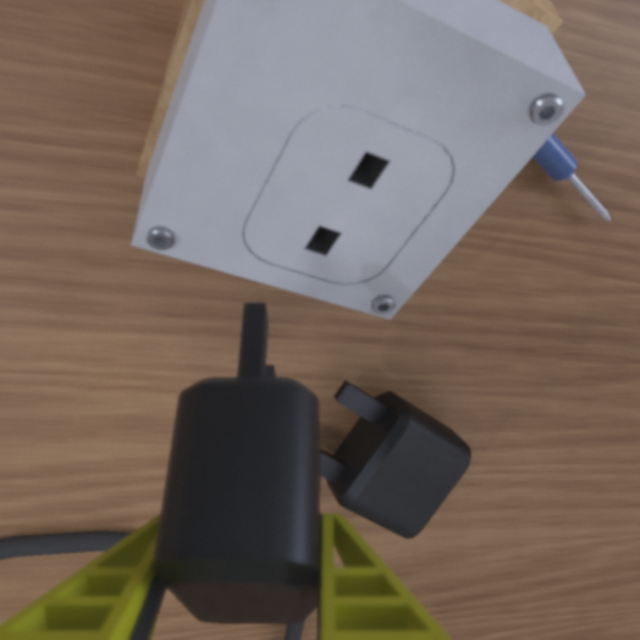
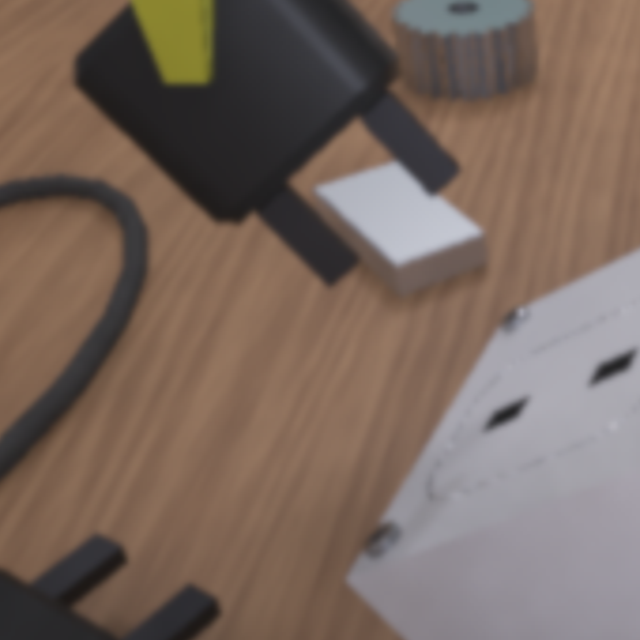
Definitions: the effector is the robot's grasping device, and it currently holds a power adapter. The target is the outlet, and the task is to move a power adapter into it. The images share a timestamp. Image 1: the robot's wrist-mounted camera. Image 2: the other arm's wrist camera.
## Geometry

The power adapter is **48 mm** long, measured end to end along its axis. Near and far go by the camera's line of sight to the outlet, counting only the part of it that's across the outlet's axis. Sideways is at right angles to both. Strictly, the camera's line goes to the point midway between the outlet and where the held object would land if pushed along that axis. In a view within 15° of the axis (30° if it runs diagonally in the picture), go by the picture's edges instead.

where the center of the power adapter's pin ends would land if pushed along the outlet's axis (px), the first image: (264, 235)
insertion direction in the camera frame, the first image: [-0.05, -0.77, 0.64]
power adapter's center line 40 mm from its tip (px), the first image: (247, 552)

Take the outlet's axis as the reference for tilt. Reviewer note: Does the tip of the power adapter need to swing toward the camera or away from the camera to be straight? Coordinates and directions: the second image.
The tip needs to swing 4° away from the camera.

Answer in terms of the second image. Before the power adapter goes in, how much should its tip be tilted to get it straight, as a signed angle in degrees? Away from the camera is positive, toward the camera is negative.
+4°
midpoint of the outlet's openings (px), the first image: (344, 207)

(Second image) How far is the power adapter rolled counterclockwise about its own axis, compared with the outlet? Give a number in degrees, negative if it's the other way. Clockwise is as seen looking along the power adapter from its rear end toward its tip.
+26

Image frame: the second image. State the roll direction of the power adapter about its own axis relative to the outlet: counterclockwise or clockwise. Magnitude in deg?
counterclockwise, 26°
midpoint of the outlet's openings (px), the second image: (557, 391)

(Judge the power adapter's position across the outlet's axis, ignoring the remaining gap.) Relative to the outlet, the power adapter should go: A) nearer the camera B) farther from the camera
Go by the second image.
A

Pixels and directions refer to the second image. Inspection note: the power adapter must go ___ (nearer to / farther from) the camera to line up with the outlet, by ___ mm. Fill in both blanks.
Nearer to, 19.5 mm
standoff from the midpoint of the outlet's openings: 31.2 mm
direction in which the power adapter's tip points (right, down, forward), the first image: [0.00, -0.82, 0.57]
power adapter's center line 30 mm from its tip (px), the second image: (255, 81)
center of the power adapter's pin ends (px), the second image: (396, 229)
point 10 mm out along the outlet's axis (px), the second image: (517, 343)
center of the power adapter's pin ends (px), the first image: (261, 343)
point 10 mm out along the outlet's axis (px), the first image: (347, 239)
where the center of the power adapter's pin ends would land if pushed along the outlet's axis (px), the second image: (516, 372)
